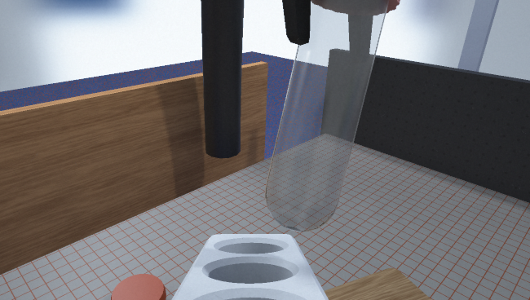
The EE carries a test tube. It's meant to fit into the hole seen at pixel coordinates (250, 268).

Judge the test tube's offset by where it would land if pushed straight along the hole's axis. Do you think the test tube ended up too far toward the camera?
No
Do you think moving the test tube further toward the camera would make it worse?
No
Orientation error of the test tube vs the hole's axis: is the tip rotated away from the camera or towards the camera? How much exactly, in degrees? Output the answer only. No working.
away, 5°
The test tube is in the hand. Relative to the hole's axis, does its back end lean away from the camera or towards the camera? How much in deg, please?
towards, 5°
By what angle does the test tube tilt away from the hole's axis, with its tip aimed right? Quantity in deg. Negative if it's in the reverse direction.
-13
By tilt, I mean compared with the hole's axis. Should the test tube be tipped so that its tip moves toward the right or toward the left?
Its tip should move toward the right.
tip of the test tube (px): (293, 228)
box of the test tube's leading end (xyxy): [286, 226, 300, 231]
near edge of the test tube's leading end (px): (293, 230)
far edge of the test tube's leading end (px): (292, 226)
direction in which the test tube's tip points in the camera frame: [-0.22, 0.97, 0.10]
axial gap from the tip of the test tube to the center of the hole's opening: 11.6 mm
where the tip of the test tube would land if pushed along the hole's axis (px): (293, 263)
